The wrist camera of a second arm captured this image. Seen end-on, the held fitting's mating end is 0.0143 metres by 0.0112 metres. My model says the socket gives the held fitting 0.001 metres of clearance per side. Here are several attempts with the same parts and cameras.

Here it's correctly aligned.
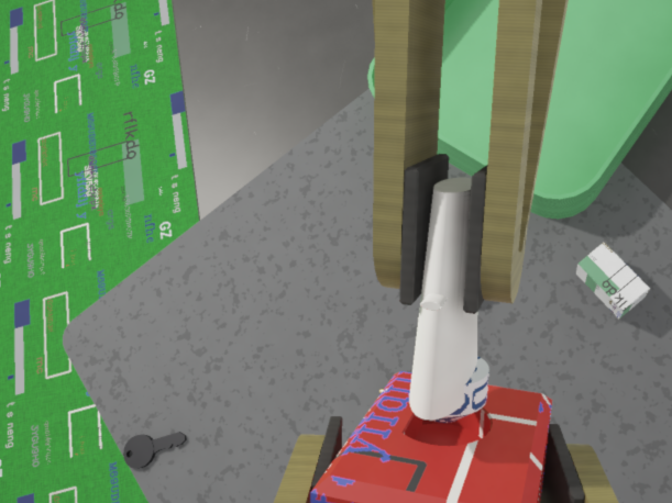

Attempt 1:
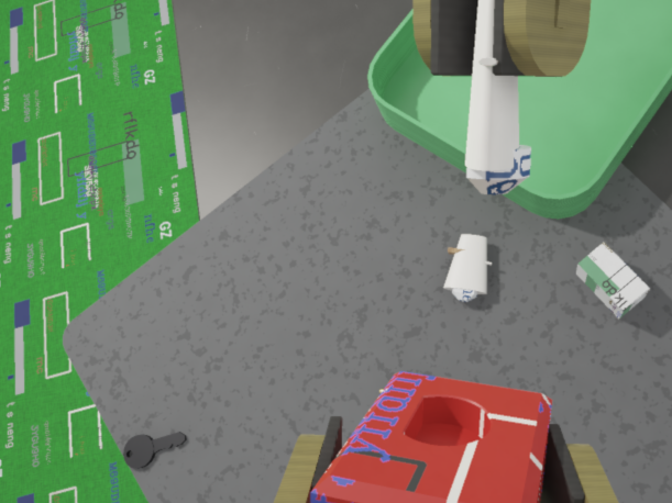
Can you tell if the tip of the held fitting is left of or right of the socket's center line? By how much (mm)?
Right, 6.1 mm

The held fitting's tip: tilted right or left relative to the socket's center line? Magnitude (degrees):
Right, 2 degrees

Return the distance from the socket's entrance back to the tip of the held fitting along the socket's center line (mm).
34.9 mm

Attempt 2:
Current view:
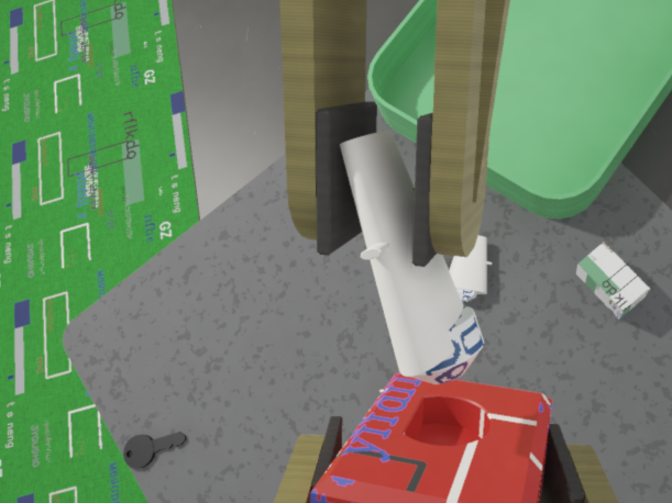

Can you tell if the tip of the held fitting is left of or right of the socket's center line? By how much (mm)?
Right, 0.3 mm

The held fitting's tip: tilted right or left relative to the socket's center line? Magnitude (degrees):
Right, 21 degrees

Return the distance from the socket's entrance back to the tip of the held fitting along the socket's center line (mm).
10.5 mm

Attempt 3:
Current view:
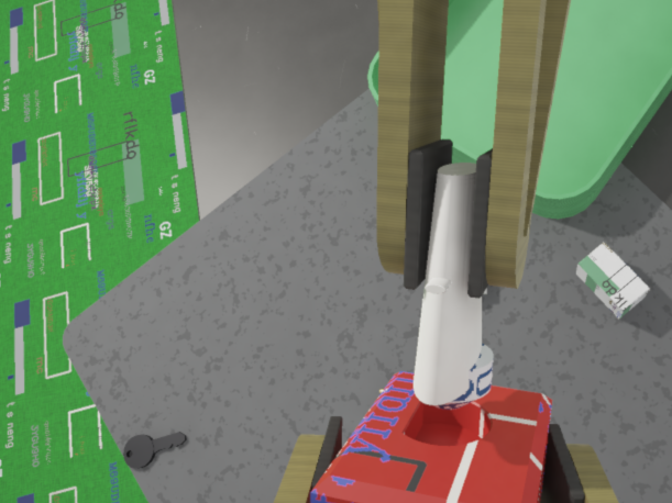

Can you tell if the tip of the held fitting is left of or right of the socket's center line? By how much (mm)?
Right, 0.6 mm

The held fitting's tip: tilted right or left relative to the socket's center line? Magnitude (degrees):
0 degrees

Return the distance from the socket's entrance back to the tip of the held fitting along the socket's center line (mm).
3.5 mm

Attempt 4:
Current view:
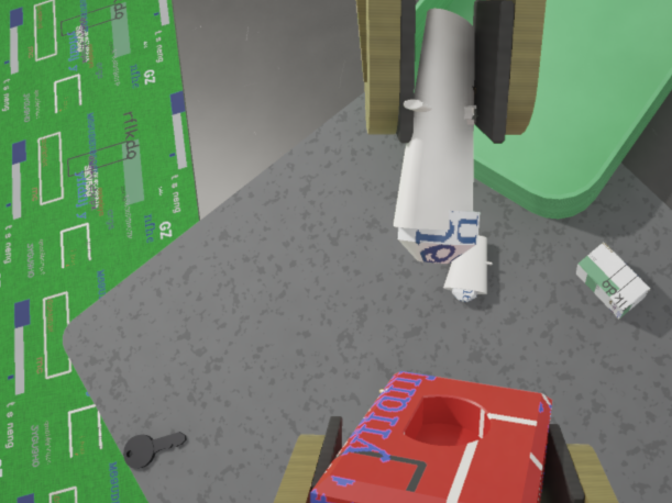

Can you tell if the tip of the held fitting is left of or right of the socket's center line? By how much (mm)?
Left, 3.1 mm

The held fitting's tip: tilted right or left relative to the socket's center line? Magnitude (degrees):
Left, 1 degree

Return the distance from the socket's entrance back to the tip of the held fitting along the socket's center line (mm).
26.2 mm

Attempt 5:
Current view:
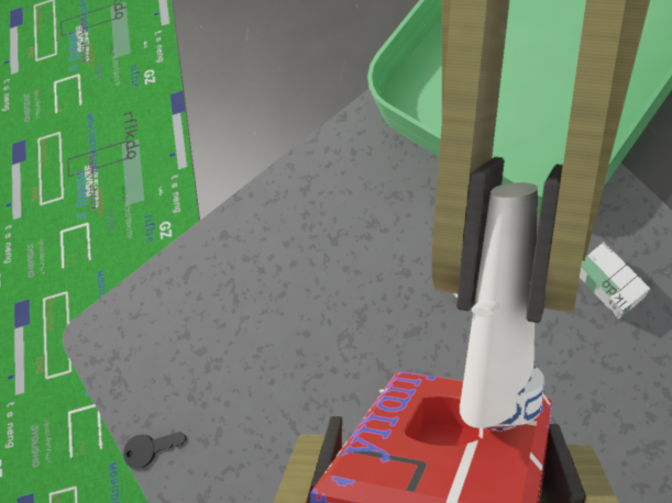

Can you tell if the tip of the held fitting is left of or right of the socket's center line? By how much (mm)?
Right, 8.9 mm

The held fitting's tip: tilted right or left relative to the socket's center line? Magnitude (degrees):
0 degrees

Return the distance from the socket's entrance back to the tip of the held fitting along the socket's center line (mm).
1.0 mm
